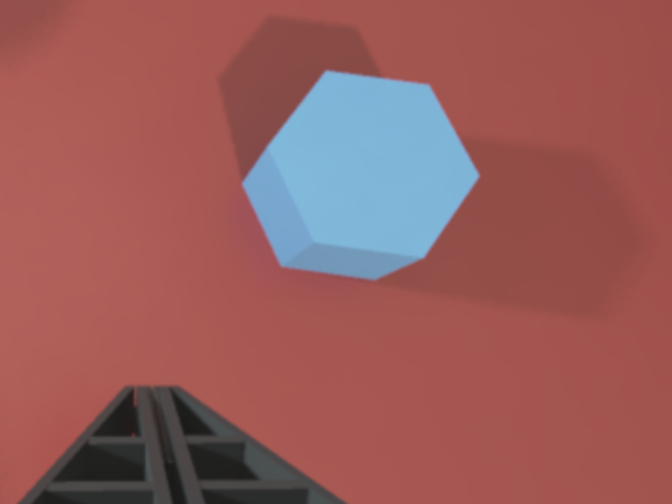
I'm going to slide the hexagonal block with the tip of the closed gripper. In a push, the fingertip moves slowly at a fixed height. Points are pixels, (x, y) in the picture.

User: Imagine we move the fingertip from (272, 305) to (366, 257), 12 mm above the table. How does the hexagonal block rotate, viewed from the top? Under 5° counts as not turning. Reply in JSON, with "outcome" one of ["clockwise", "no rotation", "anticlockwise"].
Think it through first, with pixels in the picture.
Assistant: In the picture, it goes mostly right.
The center of mass is at (351, 180). Projected to the push's height, it's at (344, 186).
The push's line passes below the center of mass.
Pushing right, below the center of mass, turns it counterclockwise.
Answer: {"outcome": "anticlockwise"}
